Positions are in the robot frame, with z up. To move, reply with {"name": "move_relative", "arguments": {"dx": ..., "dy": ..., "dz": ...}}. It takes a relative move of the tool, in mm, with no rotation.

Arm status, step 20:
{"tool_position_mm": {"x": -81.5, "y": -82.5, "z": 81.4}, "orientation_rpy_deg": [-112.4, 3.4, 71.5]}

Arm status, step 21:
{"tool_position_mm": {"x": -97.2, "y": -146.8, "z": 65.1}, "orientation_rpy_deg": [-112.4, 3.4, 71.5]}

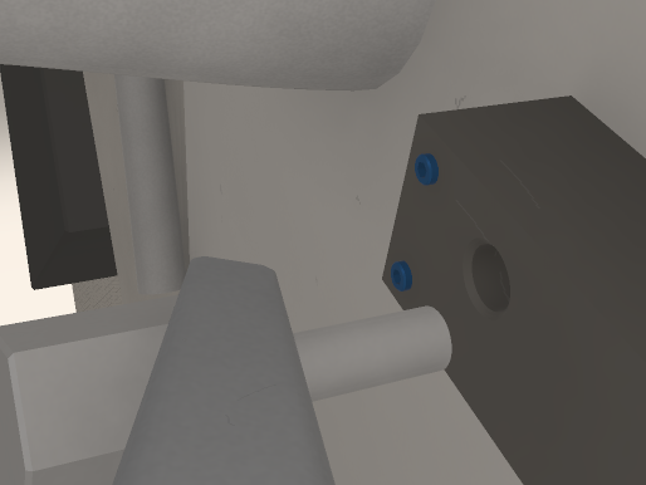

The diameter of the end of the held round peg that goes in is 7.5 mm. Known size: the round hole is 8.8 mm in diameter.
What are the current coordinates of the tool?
{"x": -97.2, "y": -146.8, "z": 65.1}
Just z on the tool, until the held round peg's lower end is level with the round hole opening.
{"name": "move_relative", "arguments": {"dx": 0.0, "dy": 0.0, "dz": -11.9}}
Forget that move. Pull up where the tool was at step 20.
{"x": -81.5, "y": -82.5, "z": 81.4}
